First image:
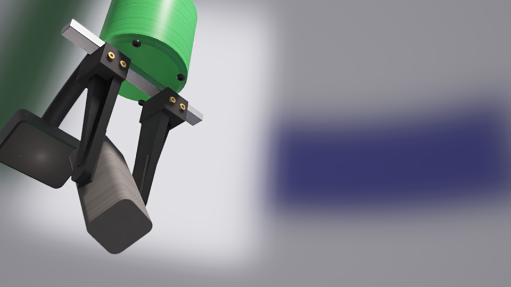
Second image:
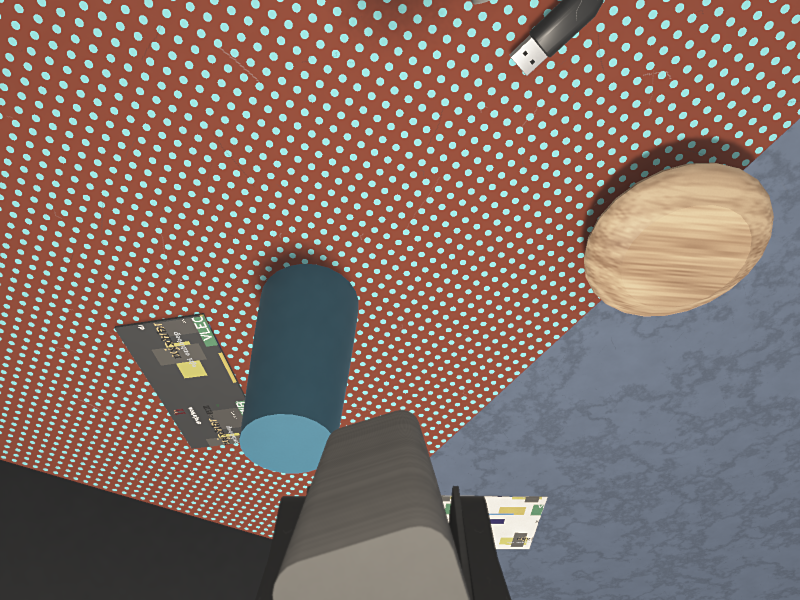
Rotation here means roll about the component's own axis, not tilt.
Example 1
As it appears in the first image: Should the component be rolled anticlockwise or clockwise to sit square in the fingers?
Anticlockwise
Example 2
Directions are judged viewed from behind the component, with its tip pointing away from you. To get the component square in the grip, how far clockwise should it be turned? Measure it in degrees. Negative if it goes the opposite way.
17
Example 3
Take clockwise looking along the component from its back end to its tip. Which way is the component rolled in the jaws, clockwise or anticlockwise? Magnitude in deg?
Anticlockwise, 17 degrees
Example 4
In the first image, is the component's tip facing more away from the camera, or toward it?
Toward
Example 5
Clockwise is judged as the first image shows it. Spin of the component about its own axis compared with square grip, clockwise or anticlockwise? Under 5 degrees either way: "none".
Clockwise
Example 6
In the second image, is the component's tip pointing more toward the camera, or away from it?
Away
